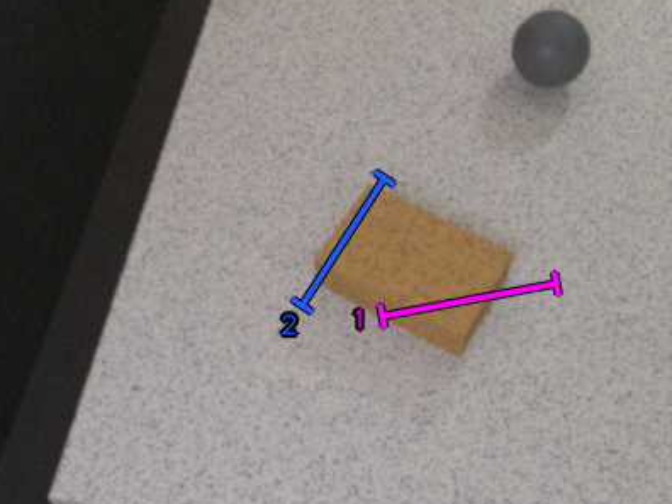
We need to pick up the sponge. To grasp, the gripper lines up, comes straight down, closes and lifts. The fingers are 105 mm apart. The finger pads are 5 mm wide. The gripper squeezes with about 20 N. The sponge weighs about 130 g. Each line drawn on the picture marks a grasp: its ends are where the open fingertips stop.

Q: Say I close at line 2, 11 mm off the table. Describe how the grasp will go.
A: It's held firmly, and lifts cleanly.
